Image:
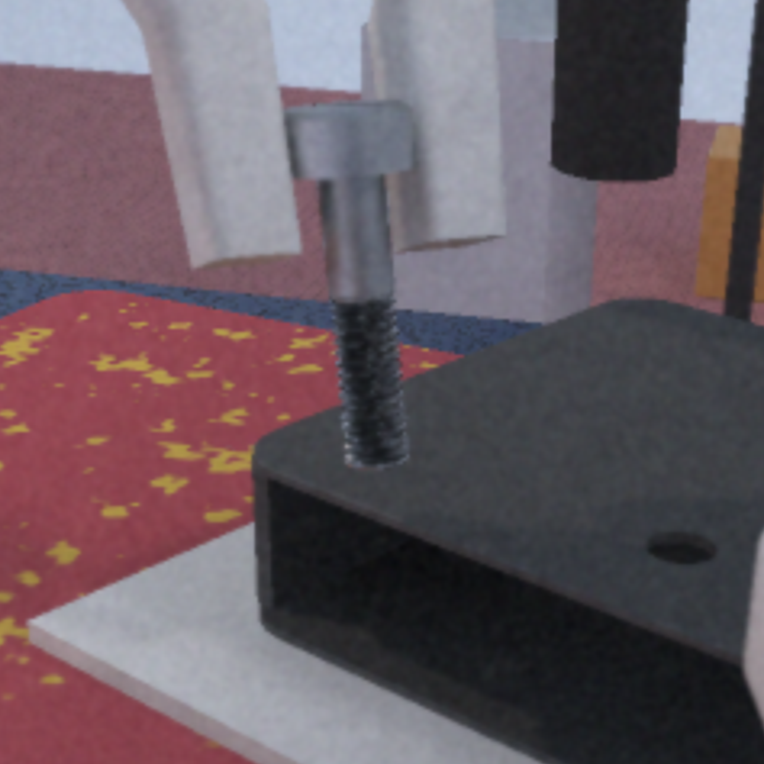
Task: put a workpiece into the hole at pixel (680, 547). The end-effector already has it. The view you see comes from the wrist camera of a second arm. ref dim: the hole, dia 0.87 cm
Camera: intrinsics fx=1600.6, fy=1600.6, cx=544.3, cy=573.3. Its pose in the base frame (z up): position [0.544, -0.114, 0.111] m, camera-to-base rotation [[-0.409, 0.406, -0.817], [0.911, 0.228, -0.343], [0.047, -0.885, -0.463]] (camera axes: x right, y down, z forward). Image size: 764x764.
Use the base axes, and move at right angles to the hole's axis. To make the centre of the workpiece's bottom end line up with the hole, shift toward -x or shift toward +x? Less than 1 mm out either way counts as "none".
-x
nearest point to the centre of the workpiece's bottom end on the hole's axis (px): [686, 489]
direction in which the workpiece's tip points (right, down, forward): [0.06, 0.93, 0.36]
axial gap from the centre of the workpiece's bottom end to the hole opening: 7.8 mm
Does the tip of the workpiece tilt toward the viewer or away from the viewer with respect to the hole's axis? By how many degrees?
toward, 7 deg
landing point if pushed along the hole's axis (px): [378, 519]
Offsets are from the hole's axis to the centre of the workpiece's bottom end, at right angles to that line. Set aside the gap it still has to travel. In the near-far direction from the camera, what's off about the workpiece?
It's too far from the camera.
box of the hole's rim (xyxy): [645, 531, 716, 564]
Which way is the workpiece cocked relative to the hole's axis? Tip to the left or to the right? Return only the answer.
right
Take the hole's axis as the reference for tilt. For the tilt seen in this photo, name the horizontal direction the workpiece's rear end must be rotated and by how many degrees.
Right, 6°
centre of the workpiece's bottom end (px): [378, 461]
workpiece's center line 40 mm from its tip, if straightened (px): [378, 124]
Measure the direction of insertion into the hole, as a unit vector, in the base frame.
[0.00, 0.00, -1.00]
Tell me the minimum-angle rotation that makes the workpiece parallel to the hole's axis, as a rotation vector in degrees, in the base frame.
[-8, 4, 0]
